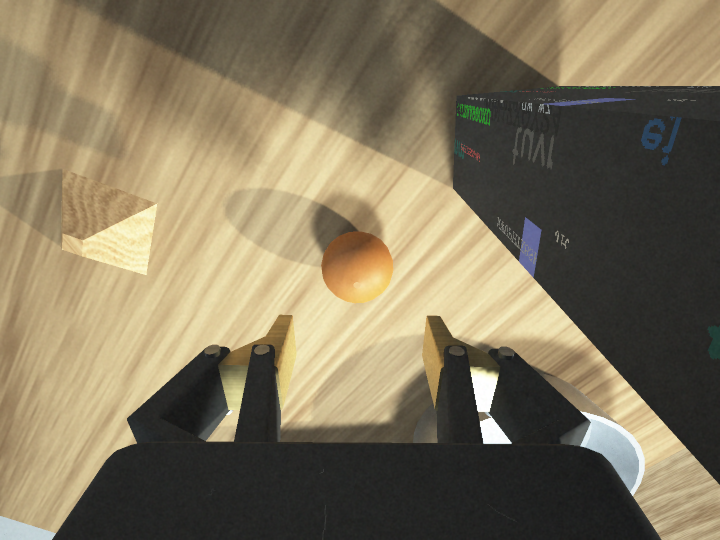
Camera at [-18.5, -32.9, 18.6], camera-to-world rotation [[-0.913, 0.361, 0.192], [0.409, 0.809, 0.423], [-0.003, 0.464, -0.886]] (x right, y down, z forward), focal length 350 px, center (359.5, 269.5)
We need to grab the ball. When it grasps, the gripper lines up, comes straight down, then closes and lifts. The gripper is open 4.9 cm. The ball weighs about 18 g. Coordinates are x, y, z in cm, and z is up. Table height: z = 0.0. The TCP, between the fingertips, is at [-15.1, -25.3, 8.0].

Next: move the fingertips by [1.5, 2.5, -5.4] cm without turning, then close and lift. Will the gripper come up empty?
Yes.
